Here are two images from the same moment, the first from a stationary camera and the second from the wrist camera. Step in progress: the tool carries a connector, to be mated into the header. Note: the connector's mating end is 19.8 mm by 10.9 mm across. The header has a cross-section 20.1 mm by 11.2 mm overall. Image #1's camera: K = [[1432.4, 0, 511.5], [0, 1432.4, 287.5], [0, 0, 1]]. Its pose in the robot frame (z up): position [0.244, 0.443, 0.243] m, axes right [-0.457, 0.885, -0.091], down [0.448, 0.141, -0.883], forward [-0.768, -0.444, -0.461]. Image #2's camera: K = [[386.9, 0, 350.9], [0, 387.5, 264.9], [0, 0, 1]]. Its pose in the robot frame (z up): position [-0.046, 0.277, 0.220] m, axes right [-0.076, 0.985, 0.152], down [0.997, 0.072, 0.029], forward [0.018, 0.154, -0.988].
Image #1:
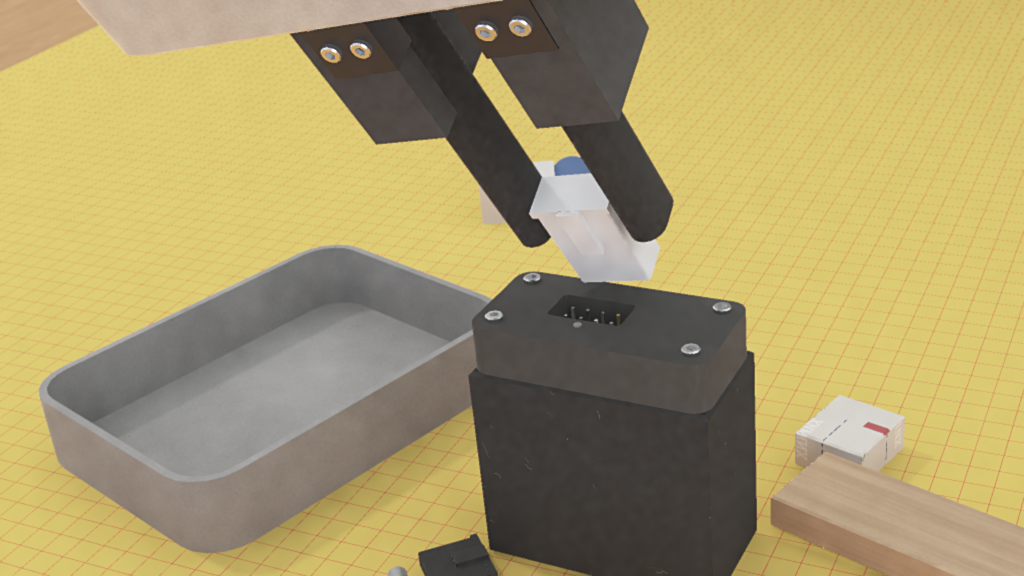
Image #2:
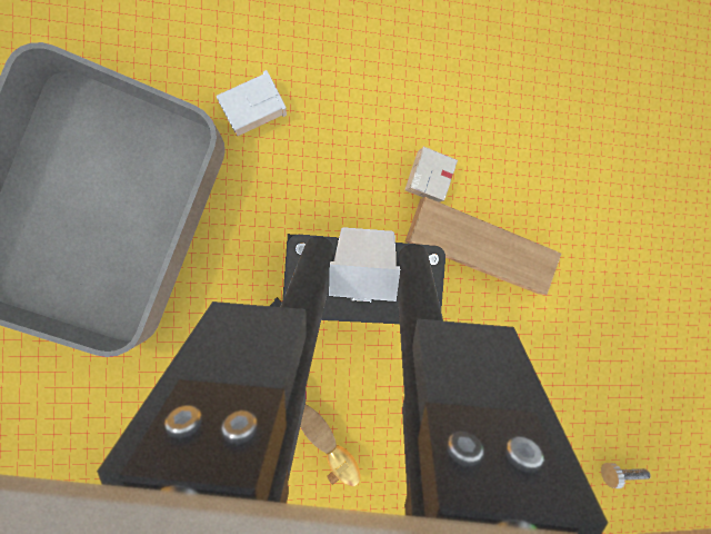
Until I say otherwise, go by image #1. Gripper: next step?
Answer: Swing the connector's back end 20.8° to the right and 21.9° away from the viewer, pivoting on its leading end. Turn it 2.5° clockwise, as seen from its back end. Move the connector 8 mm to the left and 11 mm toward the viewer. Then guide it straight in.
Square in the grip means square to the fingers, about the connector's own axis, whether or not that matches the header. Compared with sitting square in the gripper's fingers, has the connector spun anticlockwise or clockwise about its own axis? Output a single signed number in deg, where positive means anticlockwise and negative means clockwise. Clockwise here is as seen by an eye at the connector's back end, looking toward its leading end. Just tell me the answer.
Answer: 0.0
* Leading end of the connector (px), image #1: (621, 264)
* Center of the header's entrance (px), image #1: (591, 309)
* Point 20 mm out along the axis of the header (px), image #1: (586, 238)
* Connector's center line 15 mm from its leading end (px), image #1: (597, 228)
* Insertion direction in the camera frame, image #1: [0.09, 0.88, 0.46]
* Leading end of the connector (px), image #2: (366, 242)
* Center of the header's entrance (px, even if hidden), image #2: (354, 277)
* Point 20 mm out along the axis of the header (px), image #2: (364, 280)
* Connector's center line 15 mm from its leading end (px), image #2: (365, 261)
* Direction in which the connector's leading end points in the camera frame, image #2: [0.07, -0.48, 0.87]
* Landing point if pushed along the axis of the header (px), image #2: (363, 242)
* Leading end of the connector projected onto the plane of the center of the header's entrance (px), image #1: (622, 286)
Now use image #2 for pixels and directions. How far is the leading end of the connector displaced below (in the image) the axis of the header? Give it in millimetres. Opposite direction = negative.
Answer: -13
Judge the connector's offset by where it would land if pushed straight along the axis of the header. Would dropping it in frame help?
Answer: Yes
